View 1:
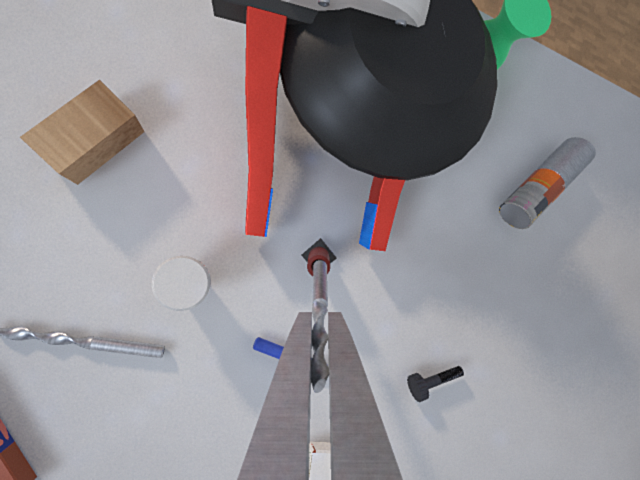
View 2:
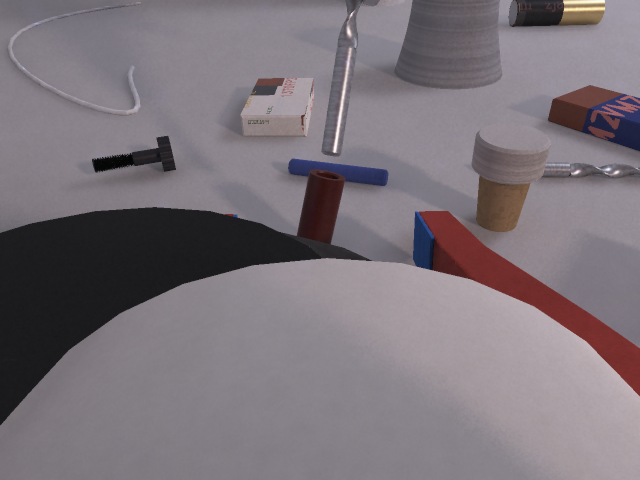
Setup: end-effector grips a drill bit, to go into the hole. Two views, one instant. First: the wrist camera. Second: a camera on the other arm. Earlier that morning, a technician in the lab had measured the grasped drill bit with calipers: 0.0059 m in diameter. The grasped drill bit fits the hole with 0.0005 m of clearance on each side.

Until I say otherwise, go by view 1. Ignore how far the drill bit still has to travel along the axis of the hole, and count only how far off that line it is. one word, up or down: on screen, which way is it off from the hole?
up
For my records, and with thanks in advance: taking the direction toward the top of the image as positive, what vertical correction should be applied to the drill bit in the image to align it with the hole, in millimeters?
-1.9 mm
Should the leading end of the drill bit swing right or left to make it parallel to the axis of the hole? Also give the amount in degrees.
0 deg
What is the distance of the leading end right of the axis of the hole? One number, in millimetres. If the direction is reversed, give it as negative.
+0.7
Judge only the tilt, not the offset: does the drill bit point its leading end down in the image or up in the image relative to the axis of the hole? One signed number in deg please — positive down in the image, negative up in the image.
-17
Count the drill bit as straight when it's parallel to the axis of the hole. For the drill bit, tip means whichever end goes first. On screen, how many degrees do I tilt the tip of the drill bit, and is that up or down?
17°, down
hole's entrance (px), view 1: (318, 266)
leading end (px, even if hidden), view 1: (320, 265)
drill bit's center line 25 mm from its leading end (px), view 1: (320, 296)
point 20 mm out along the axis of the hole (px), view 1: (318, 276)
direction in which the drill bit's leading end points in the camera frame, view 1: [0.00, -0.42, 0.91]
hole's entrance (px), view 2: (327, 174)
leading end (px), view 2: (330, 155)
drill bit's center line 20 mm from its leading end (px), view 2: (341, 86)
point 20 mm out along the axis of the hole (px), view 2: (341, 108)
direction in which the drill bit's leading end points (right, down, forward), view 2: [-0.15, 0.99, 0.06]
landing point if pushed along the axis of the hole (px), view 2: (326, 176)
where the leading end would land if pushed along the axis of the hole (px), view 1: (320, 262)
